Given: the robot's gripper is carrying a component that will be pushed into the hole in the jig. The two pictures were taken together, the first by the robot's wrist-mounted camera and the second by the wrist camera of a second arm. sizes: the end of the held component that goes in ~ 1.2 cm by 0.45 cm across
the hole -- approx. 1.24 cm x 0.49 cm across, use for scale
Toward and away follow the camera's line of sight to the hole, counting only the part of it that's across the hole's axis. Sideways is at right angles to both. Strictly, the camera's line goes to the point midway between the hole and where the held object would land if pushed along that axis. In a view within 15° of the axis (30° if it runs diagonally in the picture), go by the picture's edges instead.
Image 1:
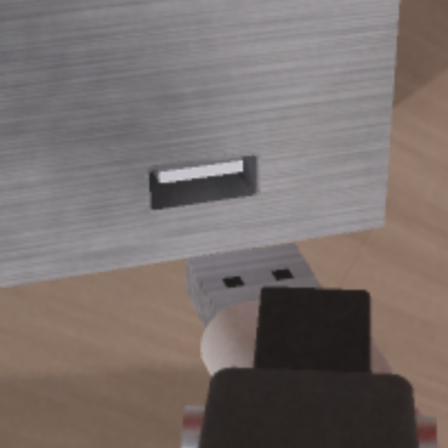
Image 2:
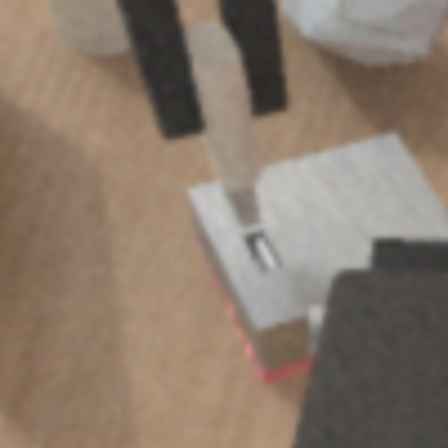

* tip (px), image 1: [240, 267]
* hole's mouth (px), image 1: [203, 182]
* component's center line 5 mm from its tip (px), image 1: [255, 292]
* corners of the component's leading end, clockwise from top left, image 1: [185, 257], [295, 241], [293, 276], [185, 293]
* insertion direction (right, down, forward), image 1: [-0.35, -0.58, 0.73]
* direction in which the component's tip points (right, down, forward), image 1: [-0.33, -0.63, 0.70]
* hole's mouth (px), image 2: [261, 251]
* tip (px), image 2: [242, 209]
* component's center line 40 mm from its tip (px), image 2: [213, 53]
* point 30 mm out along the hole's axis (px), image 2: [251, 145]
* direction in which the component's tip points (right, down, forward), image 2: [0.04, 0.57, 0.82]
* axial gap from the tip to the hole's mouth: 13 mm
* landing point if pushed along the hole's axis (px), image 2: [248, 253]
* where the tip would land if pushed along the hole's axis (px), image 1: [201, 209]
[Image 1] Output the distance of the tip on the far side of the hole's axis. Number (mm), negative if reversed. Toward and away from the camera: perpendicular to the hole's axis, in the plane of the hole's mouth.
3
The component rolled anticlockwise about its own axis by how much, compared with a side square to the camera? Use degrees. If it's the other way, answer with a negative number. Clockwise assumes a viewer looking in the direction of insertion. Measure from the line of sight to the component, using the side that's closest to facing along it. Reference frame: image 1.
-26
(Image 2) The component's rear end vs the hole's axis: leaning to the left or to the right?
left
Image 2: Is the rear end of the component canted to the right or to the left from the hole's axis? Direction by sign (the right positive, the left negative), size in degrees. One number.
-3
